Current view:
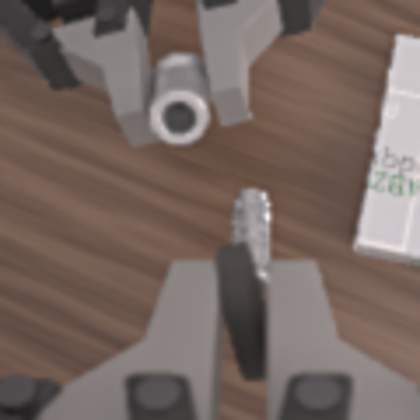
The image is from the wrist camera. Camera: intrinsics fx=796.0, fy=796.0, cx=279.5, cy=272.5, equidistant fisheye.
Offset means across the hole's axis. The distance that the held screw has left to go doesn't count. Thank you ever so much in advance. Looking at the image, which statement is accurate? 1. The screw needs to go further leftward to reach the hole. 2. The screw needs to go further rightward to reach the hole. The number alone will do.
1
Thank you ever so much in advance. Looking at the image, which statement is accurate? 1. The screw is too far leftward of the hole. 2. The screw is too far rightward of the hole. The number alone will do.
2
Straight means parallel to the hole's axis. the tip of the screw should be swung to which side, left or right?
left
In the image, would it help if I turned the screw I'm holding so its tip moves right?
No
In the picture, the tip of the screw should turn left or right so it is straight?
left
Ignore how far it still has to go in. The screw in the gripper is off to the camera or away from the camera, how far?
Away from the camera, 3.9 mm.
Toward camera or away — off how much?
3.9 mm away from the camera.
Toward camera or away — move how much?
3.9 mm toward the camera.
